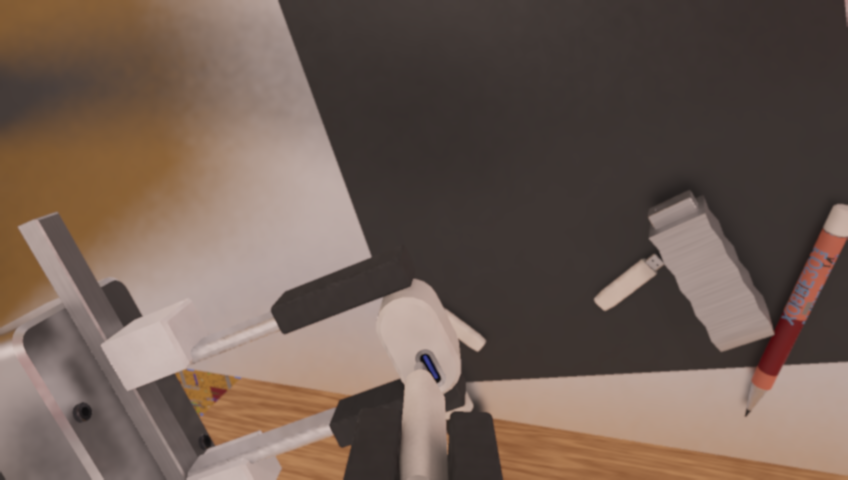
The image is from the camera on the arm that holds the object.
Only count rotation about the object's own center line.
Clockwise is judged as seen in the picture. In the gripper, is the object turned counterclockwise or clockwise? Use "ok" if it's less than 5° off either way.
counterclockwise
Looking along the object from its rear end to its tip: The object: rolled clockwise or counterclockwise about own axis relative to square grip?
counterclockwise
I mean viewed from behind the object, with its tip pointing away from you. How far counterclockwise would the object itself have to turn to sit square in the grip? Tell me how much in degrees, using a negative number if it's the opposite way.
-32
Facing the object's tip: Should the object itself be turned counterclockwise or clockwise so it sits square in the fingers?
counterclockwise
